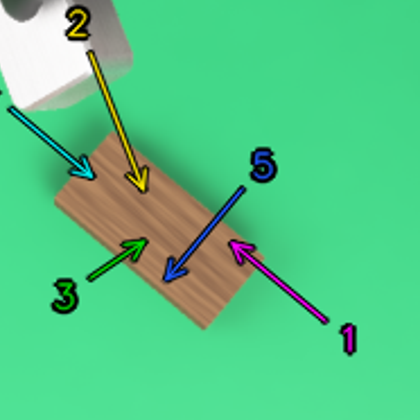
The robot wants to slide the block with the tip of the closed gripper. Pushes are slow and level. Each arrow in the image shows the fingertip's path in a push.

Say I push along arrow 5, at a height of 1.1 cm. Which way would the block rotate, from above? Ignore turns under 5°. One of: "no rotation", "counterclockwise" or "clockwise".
clockwise
